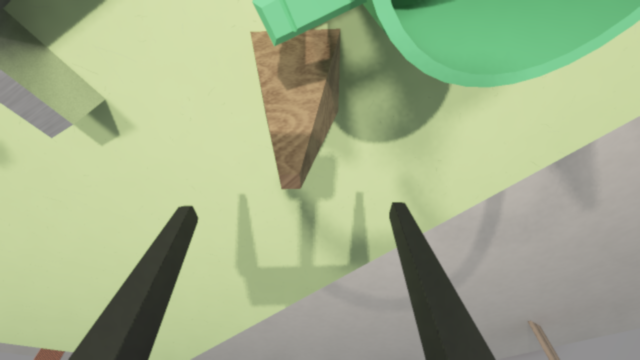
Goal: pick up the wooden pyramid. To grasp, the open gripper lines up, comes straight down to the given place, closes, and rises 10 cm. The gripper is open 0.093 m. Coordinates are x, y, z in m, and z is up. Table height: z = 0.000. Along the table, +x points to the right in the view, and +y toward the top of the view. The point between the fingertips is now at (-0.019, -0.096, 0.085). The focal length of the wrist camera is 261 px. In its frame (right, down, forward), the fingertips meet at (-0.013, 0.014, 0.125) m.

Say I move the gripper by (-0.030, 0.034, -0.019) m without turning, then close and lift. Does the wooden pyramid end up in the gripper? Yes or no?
Yes

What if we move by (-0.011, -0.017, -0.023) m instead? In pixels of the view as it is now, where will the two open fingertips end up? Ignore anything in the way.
(199, 200) and (358, 197)

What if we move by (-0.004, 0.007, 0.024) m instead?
(159, 249) and (396, 244)
